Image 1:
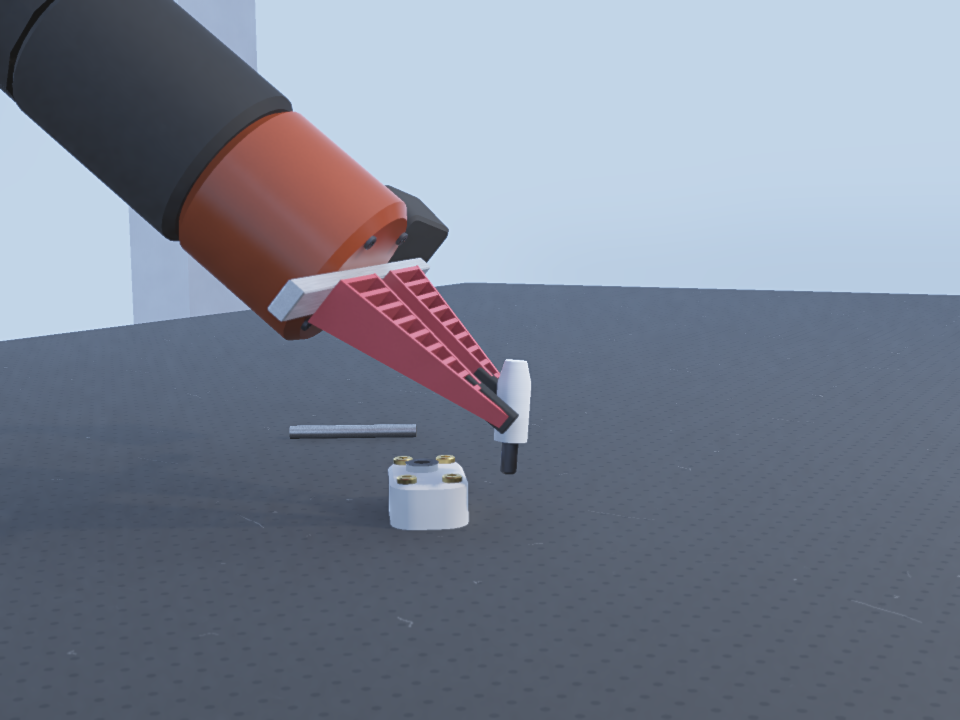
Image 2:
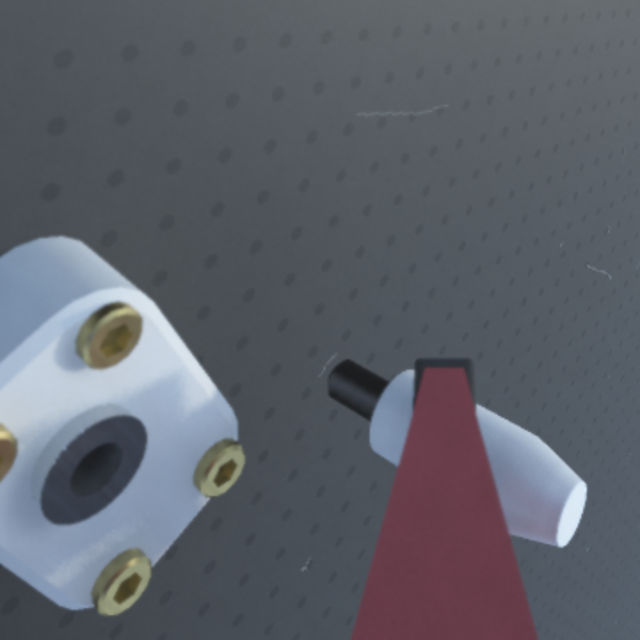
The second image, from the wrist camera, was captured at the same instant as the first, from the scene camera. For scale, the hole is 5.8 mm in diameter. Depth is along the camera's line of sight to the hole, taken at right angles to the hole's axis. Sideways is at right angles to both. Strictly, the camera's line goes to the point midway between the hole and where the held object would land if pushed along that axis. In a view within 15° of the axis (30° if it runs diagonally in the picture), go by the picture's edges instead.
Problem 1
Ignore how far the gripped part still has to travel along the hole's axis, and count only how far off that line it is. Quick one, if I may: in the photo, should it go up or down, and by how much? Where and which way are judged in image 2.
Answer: Down, 24.4 mm

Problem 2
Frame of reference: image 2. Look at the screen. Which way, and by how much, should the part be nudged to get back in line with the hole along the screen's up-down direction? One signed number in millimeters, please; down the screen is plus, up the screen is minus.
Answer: +24.4 mm

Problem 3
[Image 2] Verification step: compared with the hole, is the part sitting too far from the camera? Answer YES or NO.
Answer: YES

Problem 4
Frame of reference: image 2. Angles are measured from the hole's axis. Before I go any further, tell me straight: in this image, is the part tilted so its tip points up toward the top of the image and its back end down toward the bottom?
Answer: No

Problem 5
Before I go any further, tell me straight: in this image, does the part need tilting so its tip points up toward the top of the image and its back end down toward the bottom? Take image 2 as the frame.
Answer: Yes

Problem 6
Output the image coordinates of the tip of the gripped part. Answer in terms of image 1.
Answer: [508, 473]

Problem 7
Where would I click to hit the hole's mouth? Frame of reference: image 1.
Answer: [421, 462]

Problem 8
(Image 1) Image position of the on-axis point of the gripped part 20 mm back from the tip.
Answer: [512, 413]

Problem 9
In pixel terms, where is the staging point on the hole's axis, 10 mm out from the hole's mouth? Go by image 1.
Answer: [421, 433]

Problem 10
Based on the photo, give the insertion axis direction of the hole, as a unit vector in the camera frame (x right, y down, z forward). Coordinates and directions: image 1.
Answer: [0.01, 0.99, 0.13]

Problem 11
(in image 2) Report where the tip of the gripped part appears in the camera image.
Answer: [337, 376]

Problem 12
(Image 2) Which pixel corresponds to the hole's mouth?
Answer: [96, 469]

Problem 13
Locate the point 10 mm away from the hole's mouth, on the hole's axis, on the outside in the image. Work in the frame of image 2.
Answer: [147, 528]

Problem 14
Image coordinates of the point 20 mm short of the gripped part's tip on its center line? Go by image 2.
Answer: [450, 442]

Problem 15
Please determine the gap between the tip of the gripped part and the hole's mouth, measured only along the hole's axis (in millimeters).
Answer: 0.3

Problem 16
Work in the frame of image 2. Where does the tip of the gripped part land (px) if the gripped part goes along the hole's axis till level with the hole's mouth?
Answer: [335, 375]

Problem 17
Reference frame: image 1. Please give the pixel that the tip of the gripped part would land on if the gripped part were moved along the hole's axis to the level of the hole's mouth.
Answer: [508, 474]
